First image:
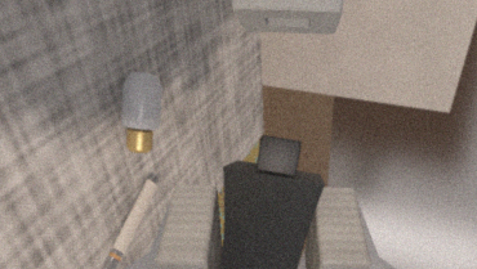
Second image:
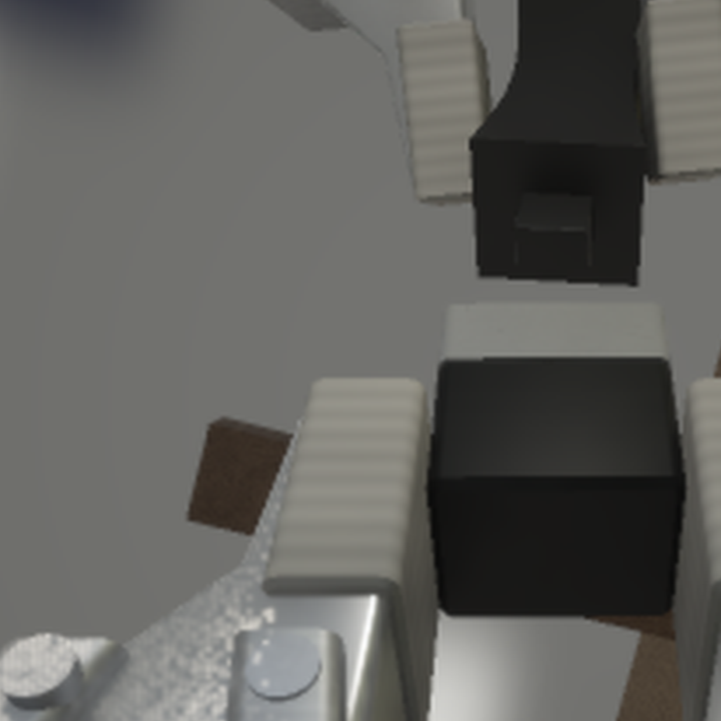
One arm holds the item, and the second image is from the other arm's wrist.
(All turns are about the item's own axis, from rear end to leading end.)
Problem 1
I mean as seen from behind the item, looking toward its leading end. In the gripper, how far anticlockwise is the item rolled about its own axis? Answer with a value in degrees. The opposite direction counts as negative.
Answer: 4.8
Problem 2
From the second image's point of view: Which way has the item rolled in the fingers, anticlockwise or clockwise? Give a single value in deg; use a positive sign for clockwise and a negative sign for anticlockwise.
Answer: 4.8
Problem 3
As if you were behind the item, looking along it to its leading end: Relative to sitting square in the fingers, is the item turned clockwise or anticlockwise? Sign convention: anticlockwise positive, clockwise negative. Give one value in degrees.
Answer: 4.8
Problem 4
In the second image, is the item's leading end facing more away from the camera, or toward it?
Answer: Toward
